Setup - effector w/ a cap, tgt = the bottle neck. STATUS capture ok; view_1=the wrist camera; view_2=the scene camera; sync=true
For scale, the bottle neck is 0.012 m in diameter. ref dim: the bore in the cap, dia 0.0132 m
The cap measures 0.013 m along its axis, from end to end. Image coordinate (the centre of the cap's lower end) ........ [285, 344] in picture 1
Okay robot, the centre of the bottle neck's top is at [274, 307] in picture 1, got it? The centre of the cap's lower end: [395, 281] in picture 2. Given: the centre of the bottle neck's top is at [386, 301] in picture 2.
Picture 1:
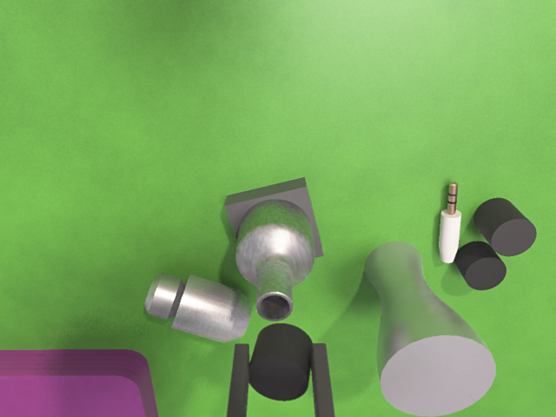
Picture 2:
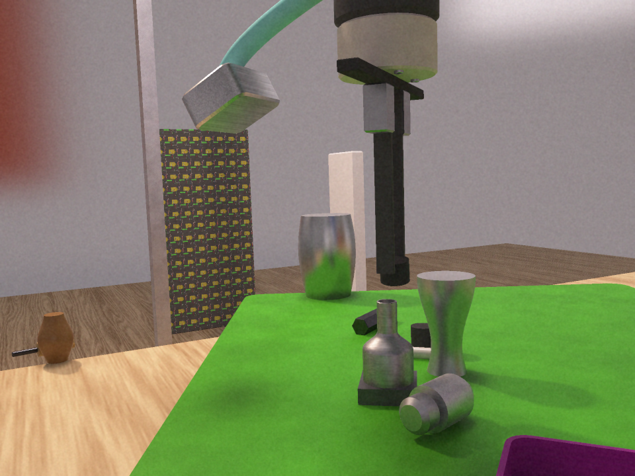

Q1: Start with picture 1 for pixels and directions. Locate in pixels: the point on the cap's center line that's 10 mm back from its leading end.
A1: [279, 370]

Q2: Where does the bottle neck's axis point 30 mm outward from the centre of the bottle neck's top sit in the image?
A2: [273, 383]

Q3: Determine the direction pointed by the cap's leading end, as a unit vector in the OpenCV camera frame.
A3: [0.17, -0.47, 0.86]

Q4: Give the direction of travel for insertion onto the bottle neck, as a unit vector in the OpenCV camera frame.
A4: [0.00, -0.46, 0.89]

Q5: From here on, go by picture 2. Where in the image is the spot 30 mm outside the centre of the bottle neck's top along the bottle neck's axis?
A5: [385, 250]

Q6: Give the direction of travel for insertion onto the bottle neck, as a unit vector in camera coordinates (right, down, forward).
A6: [0.03, 0.99, 0.10]

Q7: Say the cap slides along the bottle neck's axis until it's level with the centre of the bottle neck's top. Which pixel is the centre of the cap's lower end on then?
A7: [395, 300]

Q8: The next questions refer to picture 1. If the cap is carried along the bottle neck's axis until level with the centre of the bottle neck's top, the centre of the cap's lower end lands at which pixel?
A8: [284, 318]

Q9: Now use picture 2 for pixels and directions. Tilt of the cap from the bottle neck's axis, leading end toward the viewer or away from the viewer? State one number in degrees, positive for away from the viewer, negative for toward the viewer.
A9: +10

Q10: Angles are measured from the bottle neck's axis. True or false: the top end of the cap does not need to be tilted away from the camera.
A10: False

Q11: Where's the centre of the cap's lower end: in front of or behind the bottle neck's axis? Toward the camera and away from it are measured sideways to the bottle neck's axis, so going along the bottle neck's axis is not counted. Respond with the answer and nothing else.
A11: Behind

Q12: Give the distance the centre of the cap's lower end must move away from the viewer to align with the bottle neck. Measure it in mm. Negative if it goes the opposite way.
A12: -2

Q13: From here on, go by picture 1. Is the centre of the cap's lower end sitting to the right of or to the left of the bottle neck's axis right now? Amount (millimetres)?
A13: 3 mm right

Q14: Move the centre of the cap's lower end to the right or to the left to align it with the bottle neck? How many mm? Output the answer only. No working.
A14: 3 mm left
